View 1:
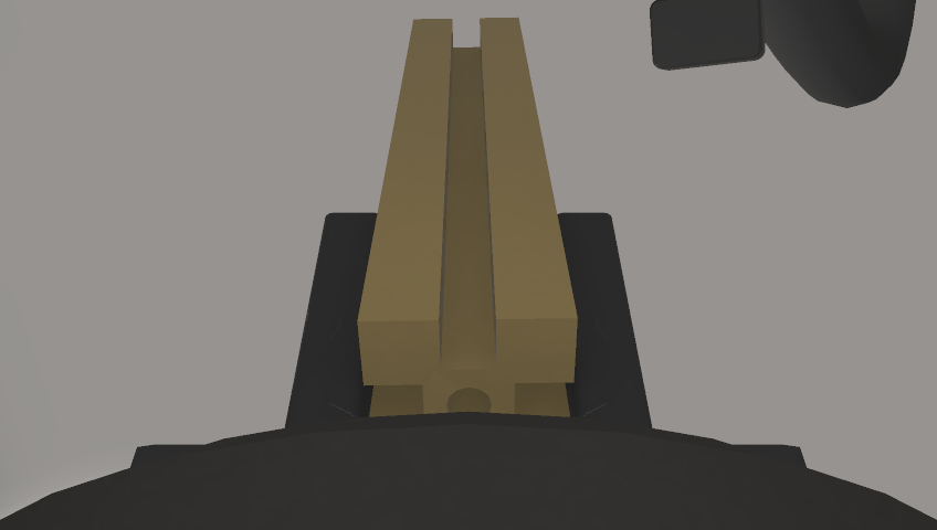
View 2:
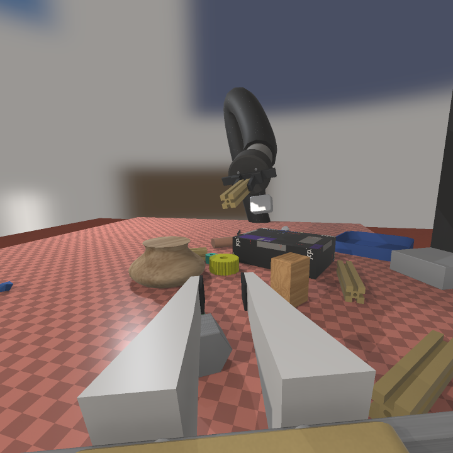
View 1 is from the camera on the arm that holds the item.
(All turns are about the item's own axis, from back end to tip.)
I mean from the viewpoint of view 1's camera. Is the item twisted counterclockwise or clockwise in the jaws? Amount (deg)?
0.9° counterclockwise
